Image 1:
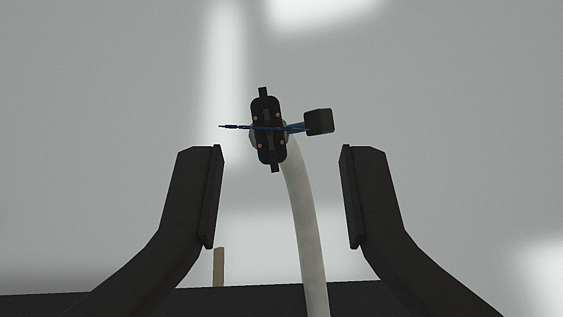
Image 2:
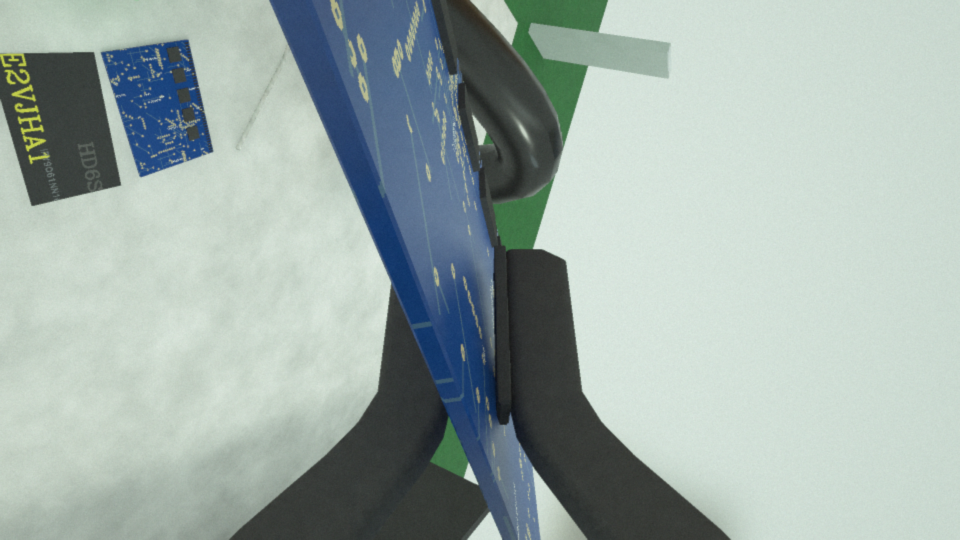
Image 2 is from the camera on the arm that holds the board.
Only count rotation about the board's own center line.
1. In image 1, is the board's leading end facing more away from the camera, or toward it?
Toward

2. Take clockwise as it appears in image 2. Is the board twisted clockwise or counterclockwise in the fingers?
Counterclockwise

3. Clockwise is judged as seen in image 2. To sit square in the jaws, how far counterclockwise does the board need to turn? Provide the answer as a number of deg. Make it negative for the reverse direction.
-12

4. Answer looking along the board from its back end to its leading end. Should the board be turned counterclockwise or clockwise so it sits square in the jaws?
Clockwise

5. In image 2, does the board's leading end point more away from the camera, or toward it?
Away
